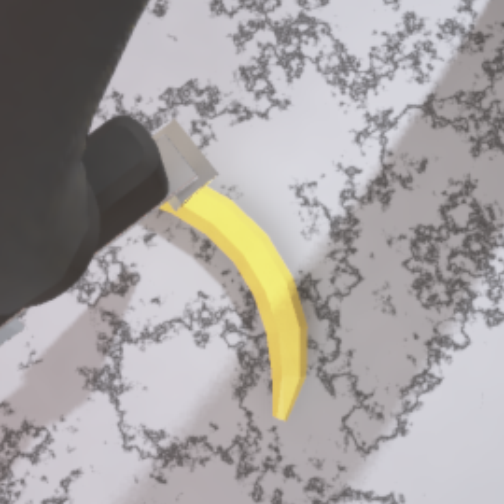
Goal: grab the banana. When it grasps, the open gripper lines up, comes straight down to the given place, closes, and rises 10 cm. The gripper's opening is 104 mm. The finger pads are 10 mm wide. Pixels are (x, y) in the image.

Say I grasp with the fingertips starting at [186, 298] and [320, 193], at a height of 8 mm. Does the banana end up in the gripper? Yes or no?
Yes
